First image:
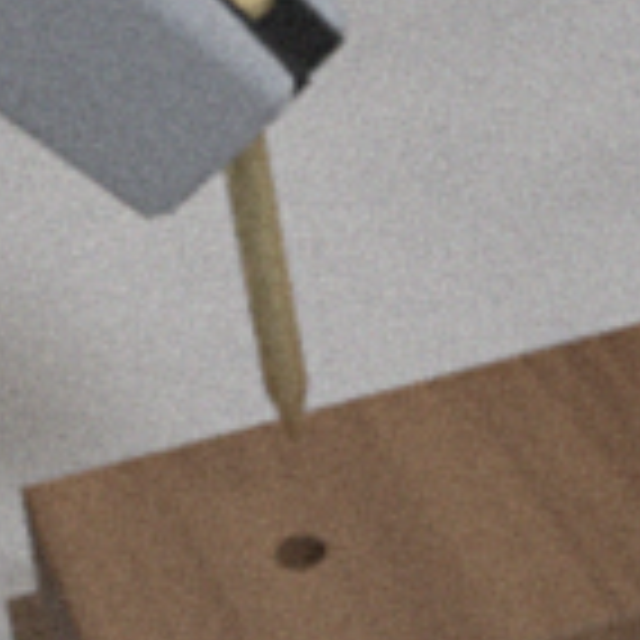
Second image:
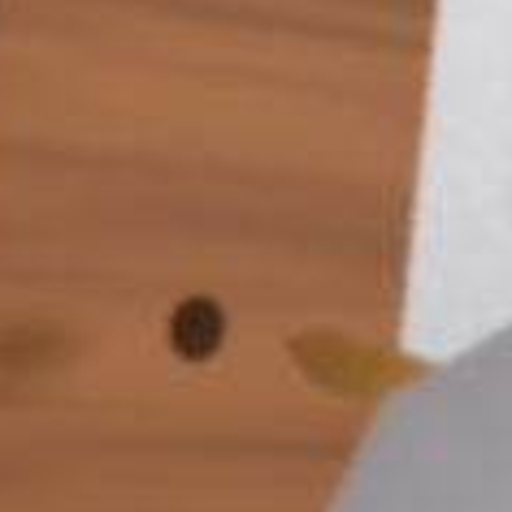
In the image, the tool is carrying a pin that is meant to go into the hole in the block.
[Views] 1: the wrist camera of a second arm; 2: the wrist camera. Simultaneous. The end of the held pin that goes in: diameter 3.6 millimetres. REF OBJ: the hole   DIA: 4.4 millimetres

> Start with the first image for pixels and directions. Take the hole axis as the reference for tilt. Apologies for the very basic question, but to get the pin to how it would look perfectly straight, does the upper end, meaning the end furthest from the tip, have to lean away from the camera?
No
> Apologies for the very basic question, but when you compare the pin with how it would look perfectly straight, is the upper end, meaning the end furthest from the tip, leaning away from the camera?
Yes
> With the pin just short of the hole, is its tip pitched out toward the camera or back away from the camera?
Out toward the camera
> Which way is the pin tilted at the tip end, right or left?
Right
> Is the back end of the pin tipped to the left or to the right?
left
